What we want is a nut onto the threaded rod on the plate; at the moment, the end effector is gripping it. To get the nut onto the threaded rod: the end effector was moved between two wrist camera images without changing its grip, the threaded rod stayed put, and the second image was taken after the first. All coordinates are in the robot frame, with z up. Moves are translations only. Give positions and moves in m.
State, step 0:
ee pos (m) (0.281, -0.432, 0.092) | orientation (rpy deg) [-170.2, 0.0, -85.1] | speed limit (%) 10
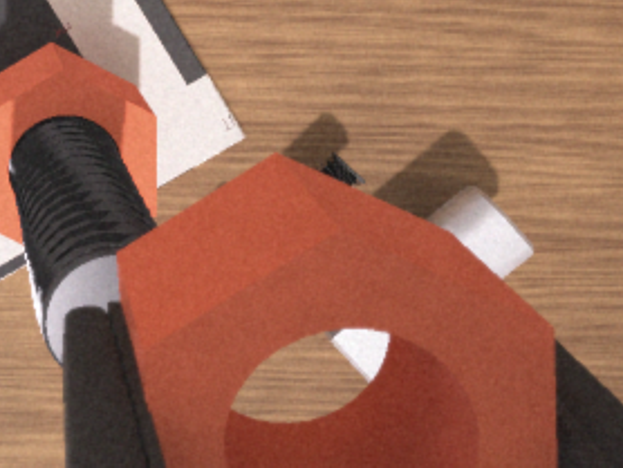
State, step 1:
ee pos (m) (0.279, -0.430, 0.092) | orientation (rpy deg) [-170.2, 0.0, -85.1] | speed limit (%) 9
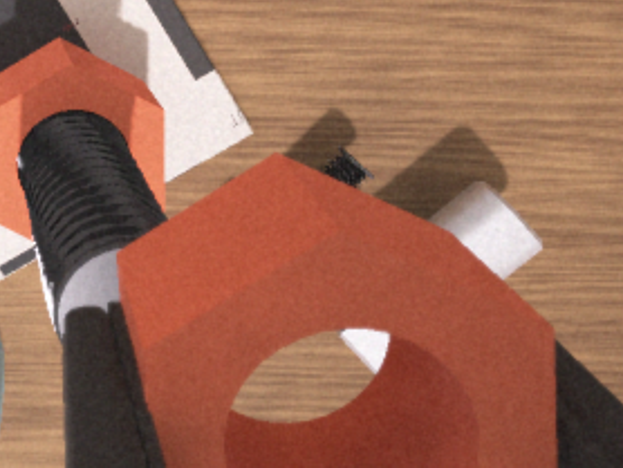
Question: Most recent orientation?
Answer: [-170.2, 0.0, -85.1]

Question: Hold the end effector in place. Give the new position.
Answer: (0.279, -0.430, 0.092)

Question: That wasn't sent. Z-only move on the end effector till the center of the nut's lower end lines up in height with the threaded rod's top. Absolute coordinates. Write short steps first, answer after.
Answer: Now at (0.279, -0.430, 0.092)
Move by (0.000, 0.000, -0.027)
x: 0.279 + 0.000 = 0.279
y: -0.430 + 0.000 = -0.430
z: 0.092 - 0.027 = 0.065
Answer: (0.279, -0.430, 0.065)
